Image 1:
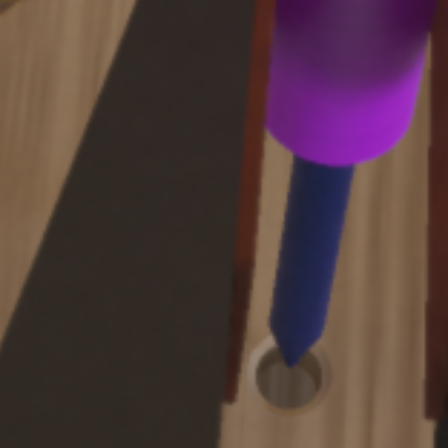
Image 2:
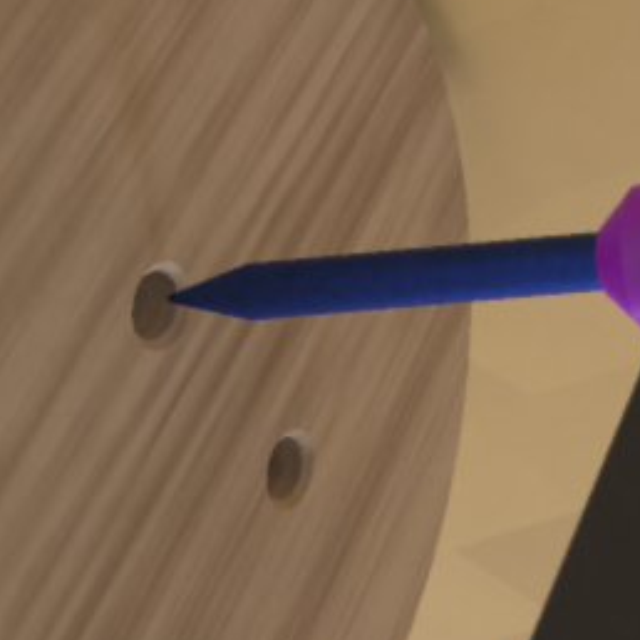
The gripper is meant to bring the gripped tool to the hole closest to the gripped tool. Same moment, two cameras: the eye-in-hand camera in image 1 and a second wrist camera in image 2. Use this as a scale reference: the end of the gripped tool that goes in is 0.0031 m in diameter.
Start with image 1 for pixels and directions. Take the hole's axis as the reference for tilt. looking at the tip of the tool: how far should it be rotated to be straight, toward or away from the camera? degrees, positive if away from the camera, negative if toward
+13°
